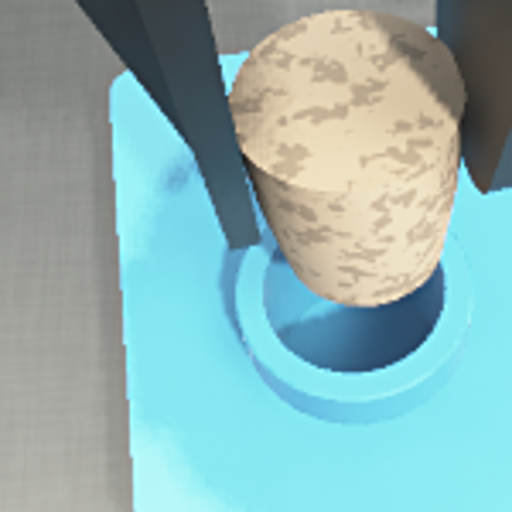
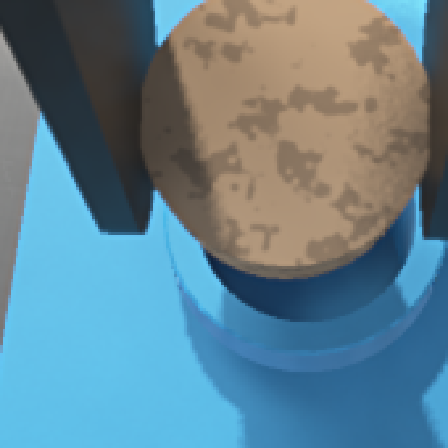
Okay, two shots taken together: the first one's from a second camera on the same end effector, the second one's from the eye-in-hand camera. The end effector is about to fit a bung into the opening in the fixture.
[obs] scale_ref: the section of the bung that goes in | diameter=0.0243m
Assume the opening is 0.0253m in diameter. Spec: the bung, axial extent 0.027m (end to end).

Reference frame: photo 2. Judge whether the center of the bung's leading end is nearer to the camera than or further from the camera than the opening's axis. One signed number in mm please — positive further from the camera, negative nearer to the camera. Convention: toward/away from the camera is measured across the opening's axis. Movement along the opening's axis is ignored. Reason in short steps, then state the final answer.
Photo 2: lower end at x=287, y=182, opening at x=306, y=214
Photo 1: lower end at x=364, y=238, opening at x=353, y=287
Let g be the gap along the axis, d the offset away from photo 2's camera, and s the offset to the right in photo 2
s ≈ -2.1 mm
In photo 2 it looks 3.3 mm out along the axis: 0.3 g + 0.95 d + 0.02 s = 3.3
In photo 1 it looks 6.1 mm out along the axis: 0.43 g - 0.89 d - 0.15 s = 6.1
Solving: g = 12.5 mm, d = -0.4 mm
So: -0.4
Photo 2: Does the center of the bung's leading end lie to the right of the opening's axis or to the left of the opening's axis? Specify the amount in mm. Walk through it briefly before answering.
Lower end at x=287, y=182, opening at x=306, y=214
Gap along the axis ≈ 12.6 mm
Pushed straight in, it lands at x=288, y=217
Its miss has a component of 18.4 px to the left
Scale that way ≈ 8.76 px/mm
Offset = 18.4 / 8.76 = 2.1 mm
So: Left, 2.1 mm
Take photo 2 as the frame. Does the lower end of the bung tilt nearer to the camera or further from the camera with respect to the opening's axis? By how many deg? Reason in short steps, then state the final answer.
Lower end at x=287, y=182
20 mm back along its center line: x=286, y=138
If it were straight, that would be at x=285, y=113
The difference has a component of 24.8 px nearer to the camera
At about 10.28 px/mm, that's 24.8 / 10.28 = 2.4 mm
Its upper end leans asin(2.4 / 20) = 7° that way, so its lower end points further from the camera
So: Further, 7 deg
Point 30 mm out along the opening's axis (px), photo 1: x=341, y=173
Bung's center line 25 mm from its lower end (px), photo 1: x=347, y=108
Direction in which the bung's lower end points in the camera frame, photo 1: [0.07, 0.52, 0.85]
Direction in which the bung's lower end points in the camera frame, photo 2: [-0.02, 0.09, 1.00]
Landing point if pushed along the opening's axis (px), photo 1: x=368, y=281
